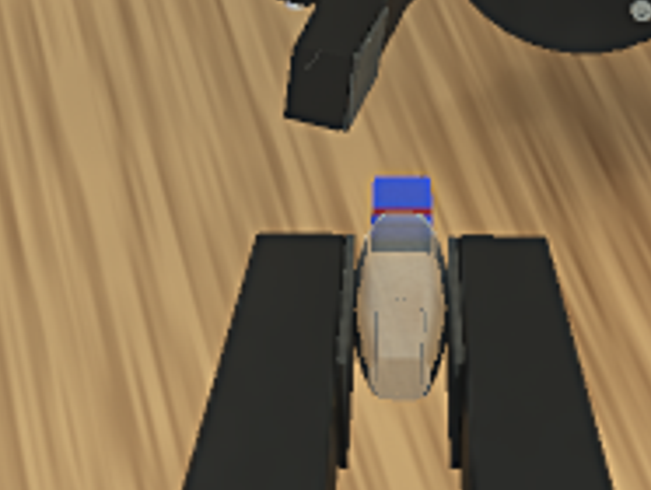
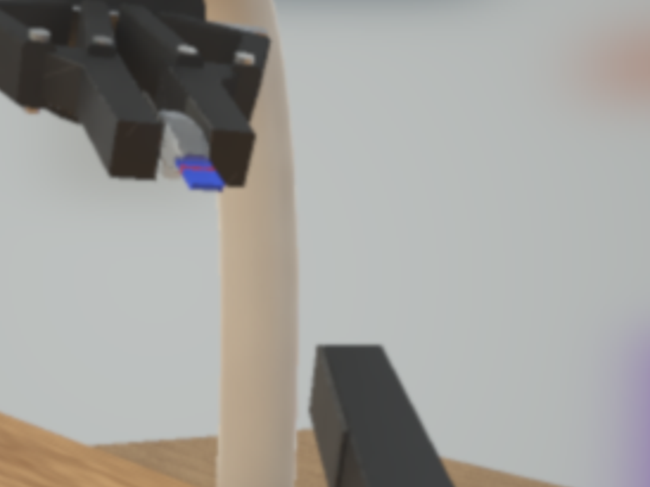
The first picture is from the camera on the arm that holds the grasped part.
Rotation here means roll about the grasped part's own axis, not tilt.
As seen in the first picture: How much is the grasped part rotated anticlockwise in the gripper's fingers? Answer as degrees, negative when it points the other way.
0.0
